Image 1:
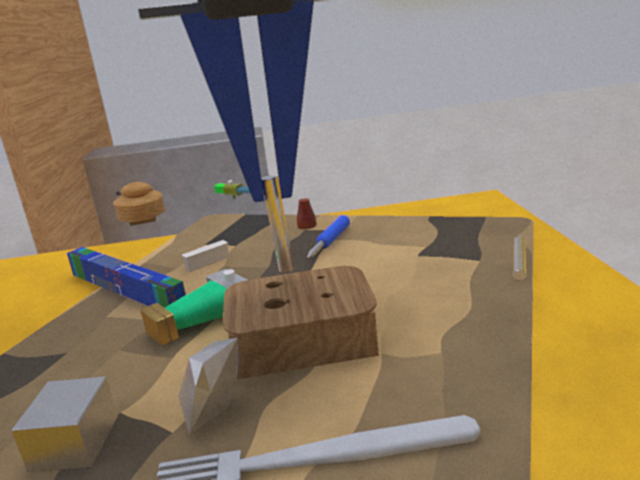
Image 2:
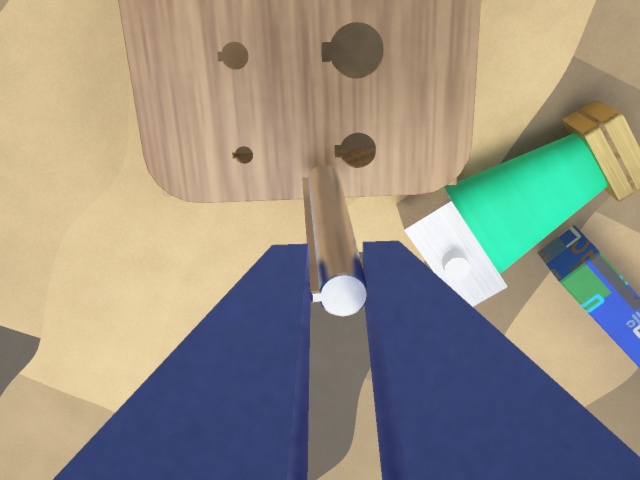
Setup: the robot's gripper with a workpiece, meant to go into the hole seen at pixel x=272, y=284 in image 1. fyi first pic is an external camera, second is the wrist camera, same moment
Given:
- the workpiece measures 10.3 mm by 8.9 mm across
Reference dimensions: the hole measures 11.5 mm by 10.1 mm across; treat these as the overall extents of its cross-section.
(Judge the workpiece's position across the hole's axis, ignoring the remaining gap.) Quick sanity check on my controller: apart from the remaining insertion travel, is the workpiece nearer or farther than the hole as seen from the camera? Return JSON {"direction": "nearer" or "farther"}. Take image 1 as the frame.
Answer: {"direction": "farther"}
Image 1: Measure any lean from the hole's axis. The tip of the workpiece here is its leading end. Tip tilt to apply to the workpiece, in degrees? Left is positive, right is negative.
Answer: +2°
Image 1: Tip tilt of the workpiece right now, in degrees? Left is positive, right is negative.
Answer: -2°
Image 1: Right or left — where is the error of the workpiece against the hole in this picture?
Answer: Right
